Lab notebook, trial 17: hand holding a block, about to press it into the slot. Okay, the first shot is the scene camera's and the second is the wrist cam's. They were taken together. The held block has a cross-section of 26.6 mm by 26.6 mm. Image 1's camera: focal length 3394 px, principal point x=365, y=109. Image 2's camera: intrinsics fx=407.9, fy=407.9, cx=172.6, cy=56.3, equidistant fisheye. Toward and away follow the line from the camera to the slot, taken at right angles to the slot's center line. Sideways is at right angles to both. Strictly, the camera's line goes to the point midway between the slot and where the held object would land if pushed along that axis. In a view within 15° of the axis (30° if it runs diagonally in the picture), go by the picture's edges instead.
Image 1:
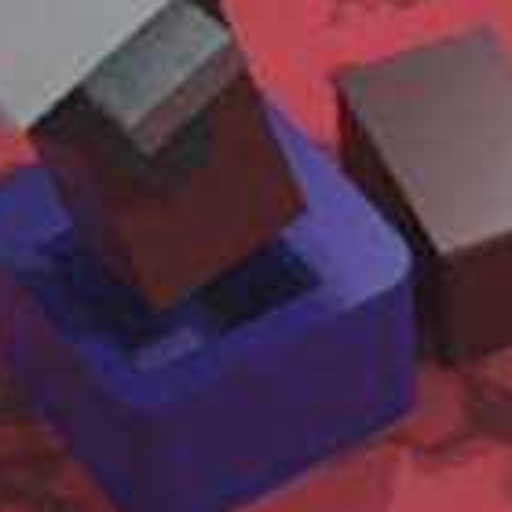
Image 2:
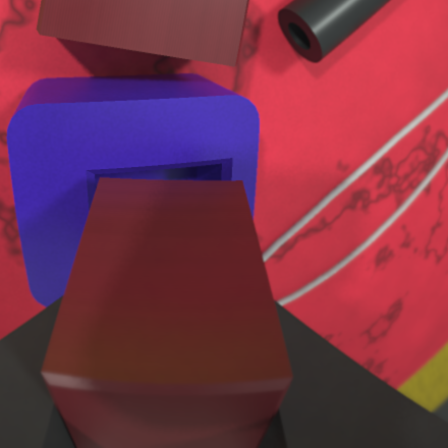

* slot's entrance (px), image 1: x=177, y=265
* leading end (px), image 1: x=192, y=227
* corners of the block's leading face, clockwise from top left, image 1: x=85, y=237, x=222, y=147, x=303, y=217, x=162, y=311
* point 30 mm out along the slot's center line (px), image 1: x=159, y=123
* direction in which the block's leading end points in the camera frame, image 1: [0.30, 0.75, 0.59]
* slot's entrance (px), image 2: x=162, y=229
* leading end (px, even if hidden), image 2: x=170, y=231
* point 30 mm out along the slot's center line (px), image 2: x=205, y=318
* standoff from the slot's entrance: 6.4 mm
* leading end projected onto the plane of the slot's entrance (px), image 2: x=163, y=217
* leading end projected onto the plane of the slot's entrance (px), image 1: x=196, y=256
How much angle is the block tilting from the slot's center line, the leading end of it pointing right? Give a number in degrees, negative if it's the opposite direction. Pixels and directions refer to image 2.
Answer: 17
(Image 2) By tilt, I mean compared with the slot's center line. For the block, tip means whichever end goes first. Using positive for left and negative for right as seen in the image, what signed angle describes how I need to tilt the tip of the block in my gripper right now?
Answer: 17°
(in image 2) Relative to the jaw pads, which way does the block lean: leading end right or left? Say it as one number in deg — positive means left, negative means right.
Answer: 0
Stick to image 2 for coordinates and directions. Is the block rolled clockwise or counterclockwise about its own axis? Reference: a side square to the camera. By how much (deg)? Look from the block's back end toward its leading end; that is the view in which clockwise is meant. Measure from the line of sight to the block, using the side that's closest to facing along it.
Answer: 0°
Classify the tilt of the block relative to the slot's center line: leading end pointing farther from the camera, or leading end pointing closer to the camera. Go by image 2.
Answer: closer
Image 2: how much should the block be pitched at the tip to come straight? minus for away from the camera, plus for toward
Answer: -3°
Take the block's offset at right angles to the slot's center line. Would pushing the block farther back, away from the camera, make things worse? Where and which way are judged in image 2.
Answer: No
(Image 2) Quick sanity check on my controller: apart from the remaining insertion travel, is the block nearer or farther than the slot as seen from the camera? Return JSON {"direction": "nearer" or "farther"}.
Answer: {"direction": "nearer"}
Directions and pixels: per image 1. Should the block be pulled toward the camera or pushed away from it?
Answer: pulled
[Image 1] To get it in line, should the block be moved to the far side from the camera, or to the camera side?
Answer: To the camera side, 1.3 mm.
